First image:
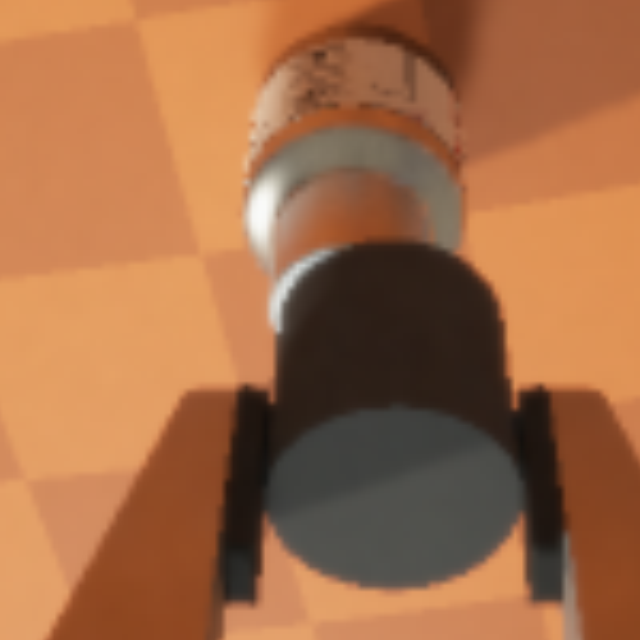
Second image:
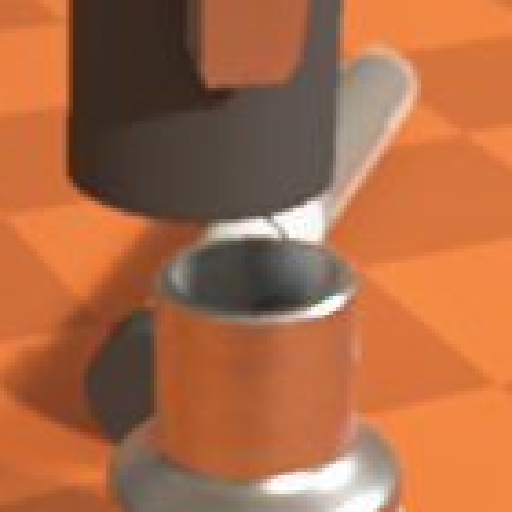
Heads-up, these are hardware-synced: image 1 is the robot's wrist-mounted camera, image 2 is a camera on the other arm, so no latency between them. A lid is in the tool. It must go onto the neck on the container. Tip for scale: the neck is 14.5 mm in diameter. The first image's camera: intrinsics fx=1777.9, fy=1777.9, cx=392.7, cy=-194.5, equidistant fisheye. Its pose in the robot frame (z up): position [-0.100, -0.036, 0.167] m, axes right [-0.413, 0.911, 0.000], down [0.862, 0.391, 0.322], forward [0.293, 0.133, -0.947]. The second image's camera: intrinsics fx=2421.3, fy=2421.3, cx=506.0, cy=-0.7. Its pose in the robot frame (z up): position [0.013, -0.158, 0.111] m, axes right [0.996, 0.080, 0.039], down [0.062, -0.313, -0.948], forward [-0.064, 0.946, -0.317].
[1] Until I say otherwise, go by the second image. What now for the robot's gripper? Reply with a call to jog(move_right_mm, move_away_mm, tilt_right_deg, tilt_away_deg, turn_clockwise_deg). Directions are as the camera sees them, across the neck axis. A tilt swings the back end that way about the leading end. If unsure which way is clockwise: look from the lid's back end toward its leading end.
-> jog(3.9, -2.7, -2, -1, 0)
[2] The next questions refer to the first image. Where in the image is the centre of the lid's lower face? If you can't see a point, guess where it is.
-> (390, 328)
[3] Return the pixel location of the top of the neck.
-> (350, 314)
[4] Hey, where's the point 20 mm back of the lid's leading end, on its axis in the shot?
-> (393, 487)
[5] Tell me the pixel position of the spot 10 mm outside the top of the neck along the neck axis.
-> (348, 382)
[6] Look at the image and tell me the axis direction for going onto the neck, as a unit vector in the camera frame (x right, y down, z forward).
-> [0.00, -0.32, 0.95]
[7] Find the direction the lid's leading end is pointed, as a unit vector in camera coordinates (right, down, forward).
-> [-0.01, -0.35, 0.94]
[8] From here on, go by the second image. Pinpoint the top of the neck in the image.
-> (256, 274)
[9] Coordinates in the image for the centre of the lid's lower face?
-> (201, 173)
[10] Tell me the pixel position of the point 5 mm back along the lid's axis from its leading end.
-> (203, 108)
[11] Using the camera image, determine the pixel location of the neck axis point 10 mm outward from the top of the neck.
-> (256, 144)
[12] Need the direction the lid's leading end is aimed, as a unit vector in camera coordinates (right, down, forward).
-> [-0.07, 0.95, 0.30]
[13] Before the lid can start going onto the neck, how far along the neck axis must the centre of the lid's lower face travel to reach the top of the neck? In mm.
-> 6.6 mm
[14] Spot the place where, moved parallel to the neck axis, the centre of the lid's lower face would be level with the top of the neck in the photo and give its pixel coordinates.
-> (201, 258)
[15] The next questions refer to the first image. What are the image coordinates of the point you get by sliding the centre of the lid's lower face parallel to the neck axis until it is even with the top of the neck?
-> (391, 285)
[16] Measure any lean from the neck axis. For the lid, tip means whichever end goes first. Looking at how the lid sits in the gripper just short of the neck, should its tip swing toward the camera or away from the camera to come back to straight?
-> Its tip should swing 2° away from the camera.
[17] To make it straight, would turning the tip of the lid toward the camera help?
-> No
